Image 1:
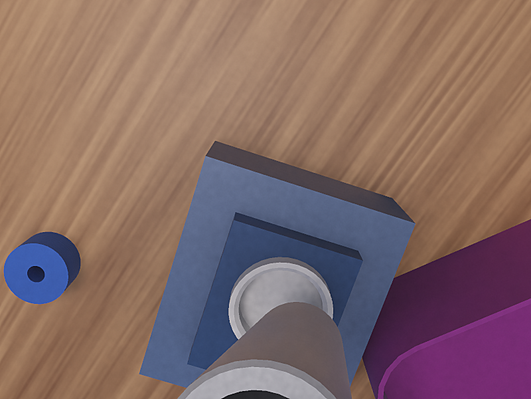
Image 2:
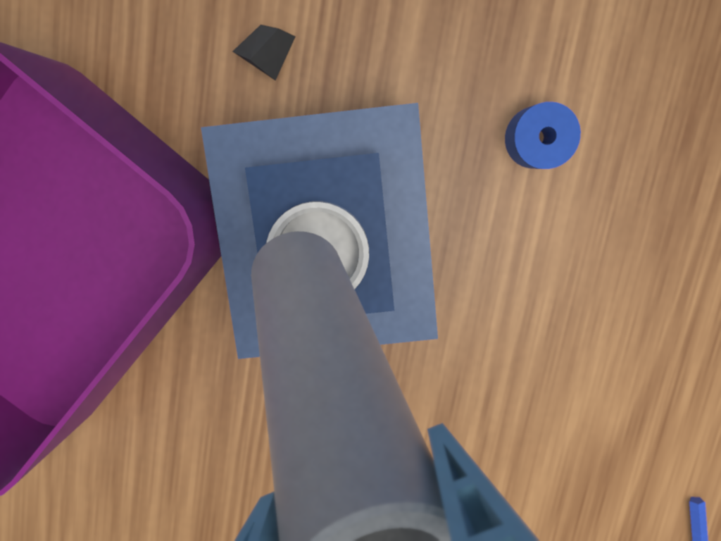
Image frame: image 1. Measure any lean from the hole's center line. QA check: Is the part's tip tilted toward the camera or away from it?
The tip is tilted 19.5° away from the camera.
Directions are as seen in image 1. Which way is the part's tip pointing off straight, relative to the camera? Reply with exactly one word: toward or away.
away
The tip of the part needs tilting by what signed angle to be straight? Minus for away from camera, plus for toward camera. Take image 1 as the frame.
+19.5°
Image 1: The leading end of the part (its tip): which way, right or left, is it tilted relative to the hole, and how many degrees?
Right, 4.5°
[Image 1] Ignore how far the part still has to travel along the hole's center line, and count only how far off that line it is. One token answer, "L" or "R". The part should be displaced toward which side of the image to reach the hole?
L
